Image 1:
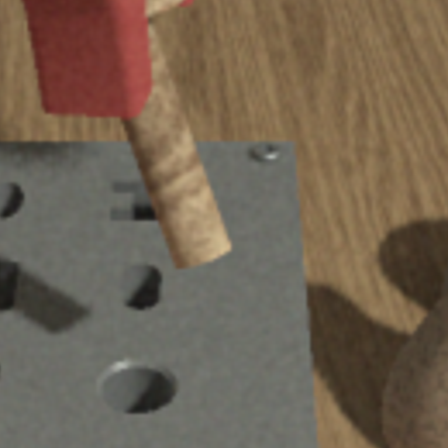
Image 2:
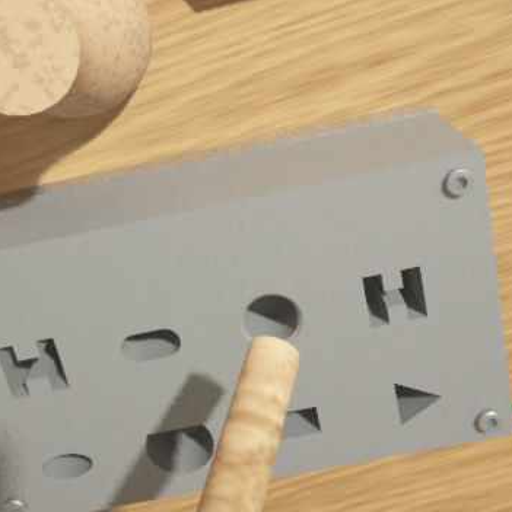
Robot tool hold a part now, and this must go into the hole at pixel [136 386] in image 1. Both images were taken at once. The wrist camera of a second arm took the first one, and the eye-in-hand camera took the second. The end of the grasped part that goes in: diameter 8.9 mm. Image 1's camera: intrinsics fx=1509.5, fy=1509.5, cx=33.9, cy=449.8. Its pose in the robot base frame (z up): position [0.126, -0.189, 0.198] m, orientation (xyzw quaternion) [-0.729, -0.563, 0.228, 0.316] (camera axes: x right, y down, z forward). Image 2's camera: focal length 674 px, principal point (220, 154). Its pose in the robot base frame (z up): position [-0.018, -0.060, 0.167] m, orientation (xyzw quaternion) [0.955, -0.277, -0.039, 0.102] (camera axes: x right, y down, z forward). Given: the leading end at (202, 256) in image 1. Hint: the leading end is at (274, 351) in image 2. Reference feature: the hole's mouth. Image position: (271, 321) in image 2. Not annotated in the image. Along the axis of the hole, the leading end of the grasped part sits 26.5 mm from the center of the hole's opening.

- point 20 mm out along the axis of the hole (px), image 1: (135, 288)
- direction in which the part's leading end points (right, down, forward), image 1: [0.36, 0.89, 0.28]
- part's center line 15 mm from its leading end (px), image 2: (250, 435)
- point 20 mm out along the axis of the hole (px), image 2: (279, 379)
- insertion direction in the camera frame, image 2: [0.00, -0.29, 0.96]
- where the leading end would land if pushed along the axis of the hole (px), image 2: (264, 279)
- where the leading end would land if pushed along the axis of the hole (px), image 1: (199, 389)
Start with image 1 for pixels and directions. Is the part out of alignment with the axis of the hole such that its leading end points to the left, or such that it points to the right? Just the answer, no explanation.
right
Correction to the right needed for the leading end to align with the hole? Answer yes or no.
no
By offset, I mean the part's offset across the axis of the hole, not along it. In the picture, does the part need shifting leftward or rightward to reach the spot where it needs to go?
It needs shifting leftward.
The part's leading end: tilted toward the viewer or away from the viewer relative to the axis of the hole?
toward
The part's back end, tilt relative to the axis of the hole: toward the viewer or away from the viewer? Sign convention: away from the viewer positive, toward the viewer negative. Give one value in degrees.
25
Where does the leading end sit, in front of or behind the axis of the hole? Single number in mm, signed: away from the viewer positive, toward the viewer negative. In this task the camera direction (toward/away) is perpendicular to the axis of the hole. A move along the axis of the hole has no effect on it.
-0.7
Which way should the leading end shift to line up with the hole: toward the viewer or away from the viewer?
away
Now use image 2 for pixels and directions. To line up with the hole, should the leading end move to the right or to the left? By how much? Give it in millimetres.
0.2 mm right
